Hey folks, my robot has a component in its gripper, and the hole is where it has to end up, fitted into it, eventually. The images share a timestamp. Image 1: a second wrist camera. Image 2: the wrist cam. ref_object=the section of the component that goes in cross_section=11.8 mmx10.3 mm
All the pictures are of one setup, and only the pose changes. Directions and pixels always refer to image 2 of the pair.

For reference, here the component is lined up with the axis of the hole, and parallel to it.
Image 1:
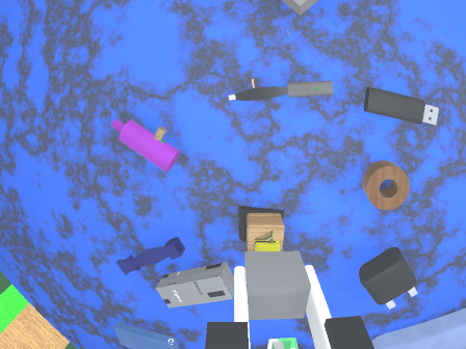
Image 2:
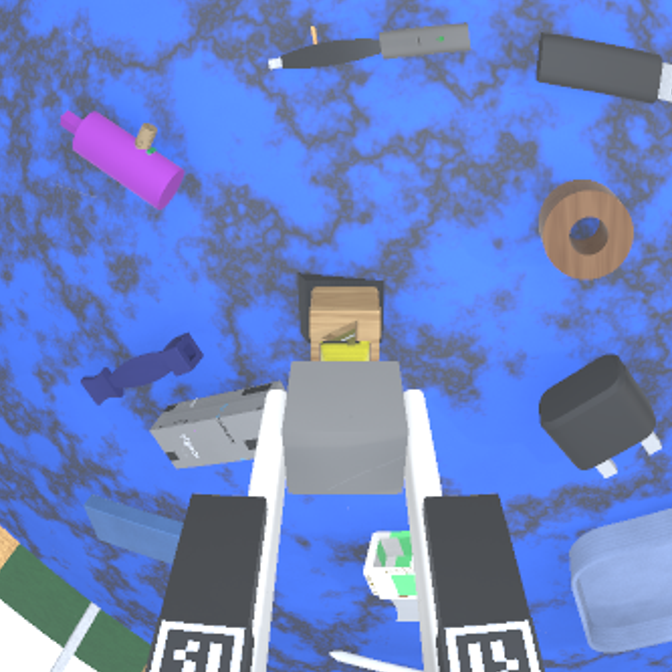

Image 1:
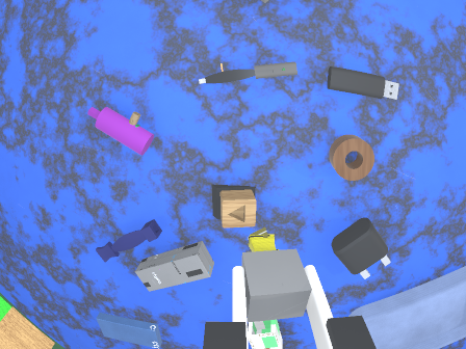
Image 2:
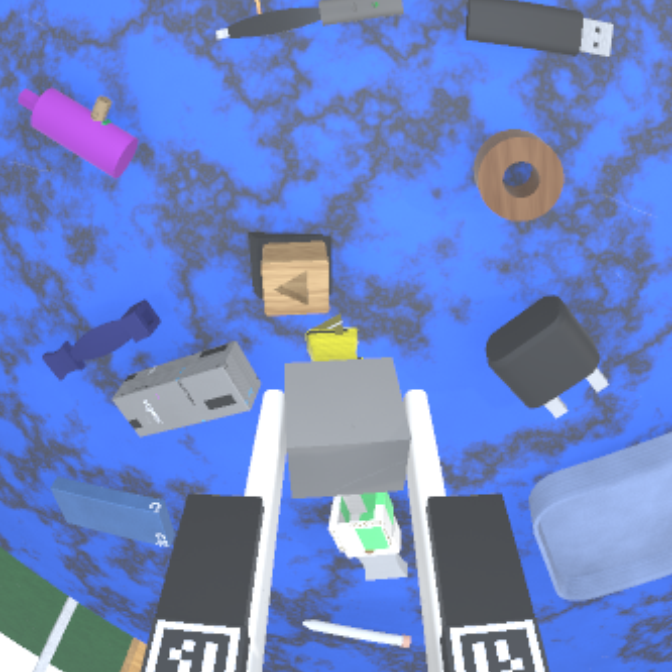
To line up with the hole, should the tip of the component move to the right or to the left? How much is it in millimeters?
10.9 mm left
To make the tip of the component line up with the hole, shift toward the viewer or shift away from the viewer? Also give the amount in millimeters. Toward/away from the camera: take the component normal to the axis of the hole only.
5.2 mm toward
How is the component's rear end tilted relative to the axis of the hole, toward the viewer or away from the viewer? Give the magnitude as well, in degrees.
8 deg away
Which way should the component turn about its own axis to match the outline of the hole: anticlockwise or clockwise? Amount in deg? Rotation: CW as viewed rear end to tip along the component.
0 deg
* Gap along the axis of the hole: 20.9 mm

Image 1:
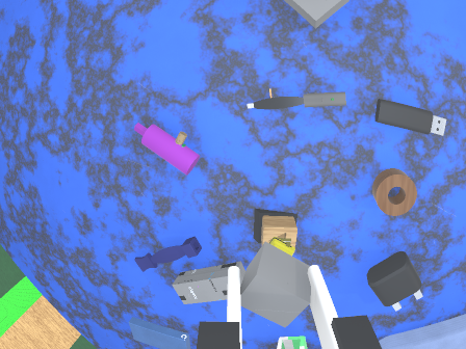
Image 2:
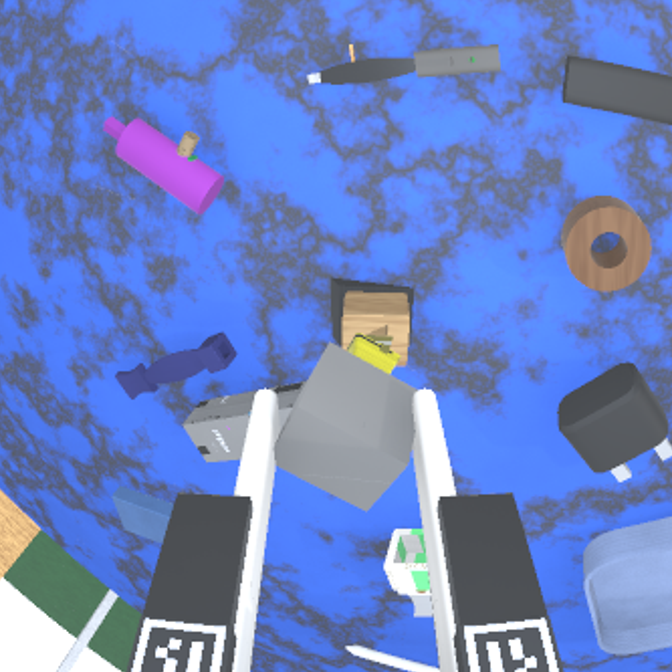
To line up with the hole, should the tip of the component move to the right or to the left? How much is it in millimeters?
0.6 mm left
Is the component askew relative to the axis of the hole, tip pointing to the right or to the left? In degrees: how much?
11 deg right
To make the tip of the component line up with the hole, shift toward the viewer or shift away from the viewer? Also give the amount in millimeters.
6.3 mm away
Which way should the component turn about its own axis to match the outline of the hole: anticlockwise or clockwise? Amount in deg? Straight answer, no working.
26 deg anticlockwise
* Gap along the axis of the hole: 11.1 mm
